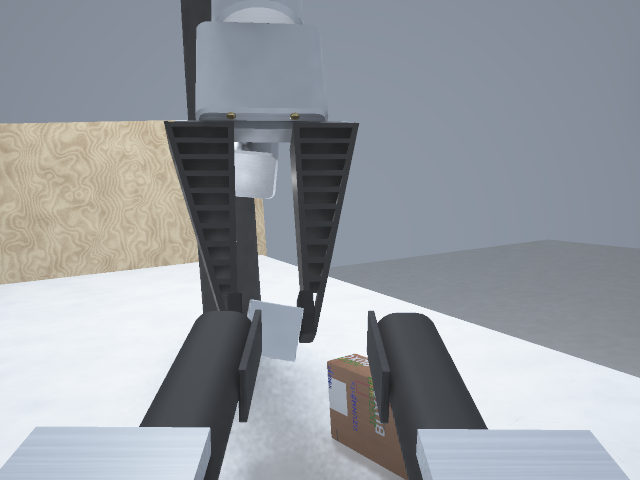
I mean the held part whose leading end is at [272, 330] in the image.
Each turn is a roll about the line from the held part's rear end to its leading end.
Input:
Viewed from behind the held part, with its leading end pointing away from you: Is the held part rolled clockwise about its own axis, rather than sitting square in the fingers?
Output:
No
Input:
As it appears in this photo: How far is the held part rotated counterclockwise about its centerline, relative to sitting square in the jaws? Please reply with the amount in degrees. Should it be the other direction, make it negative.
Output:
-11.6
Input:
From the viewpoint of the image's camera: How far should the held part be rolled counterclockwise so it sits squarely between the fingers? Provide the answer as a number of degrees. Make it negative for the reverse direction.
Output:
+11.6
